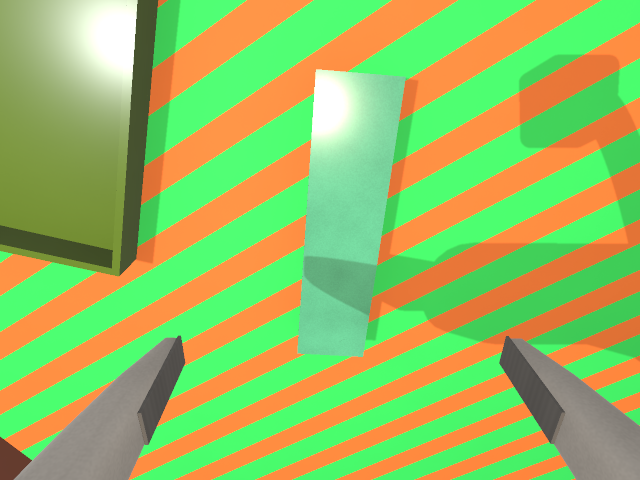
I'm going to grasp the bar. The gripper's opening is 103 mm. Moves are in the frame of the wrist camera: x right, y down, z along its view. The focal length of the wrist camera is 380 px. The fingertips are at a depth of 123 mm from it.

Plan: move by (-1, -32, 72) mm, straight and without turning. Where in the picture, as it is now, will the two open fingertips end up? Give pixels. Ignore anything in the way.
(232, 246) and (432, 247)

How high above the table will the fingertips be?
22 mm

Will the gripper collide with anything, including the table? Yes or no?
No
